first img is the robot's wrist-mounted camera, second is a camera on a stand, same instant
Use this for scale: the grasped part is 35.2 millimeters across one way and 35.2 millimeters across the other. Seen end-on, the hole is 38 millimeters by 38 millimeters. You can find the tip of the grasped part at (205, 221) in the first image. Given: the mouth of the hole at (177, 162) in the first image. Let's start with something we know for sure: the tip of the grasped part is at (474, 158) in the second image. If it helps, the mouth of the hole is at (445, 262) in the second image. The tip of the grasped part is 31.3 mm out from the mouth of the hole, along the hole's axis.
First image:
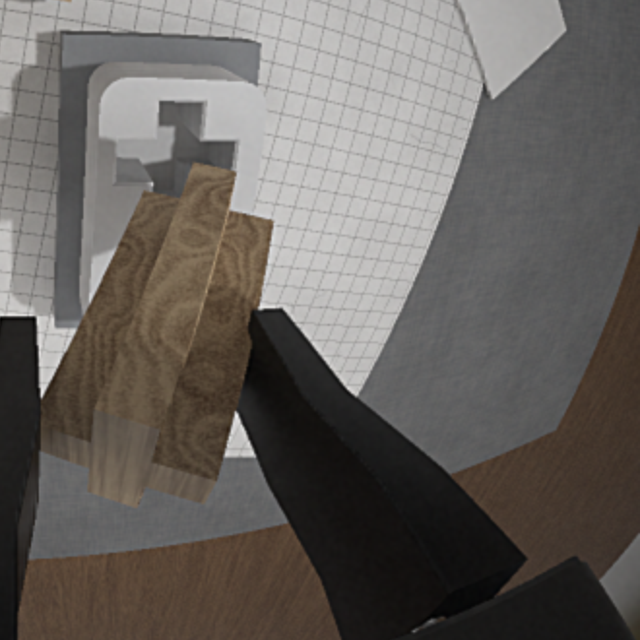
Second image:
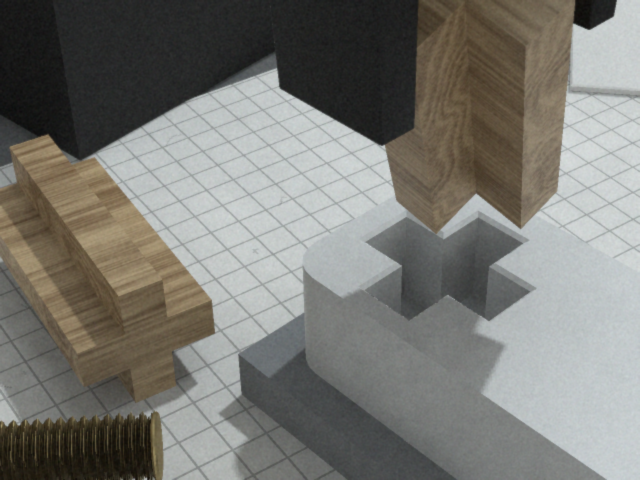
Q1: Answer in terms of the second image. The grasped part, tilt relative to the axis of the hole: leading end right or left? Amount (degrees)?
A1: Right, 3°

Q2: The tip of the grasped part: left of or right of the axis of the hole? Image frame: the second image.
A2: Right

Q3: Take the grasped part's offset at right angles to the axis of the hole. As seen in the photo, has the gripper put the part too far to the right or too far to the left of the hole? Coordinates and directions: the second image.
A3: It has put it too far to the right.

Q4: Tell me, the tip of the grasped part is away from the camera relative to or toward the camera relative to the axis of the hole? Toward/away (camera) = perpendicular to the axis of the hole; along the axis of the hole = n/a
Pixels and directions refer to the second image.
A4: Toward

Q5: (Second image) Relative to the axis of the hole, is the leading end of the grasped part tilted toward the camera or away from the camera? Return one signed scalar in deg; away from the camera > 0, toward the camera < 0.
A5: 30

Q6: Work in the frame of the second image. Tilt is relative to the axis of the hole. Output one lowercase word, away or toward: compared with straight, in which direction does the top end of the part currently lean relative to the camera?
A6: toward
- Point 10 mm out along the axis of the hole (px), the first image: (185, 173)
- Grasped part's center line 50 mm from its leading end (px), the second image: (466, 34)
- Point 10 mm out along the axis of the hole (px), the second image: (447, 228)
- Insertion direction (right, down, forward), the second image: [0.02, 0.78, 0.62]
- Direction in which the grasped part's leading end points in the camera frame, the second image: [0.14, 0.36, 0.92]
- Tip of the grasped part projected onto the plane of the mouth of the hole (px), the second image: (465, 274)
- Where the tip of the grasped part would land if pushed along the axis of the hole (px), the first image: (176, 179)

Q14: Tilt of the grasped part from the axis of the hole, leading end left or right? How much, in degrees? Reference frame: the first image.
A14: Right, 25°

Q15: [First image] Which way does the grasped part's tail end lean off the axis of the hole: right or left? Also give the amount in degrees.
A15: Left, 25°
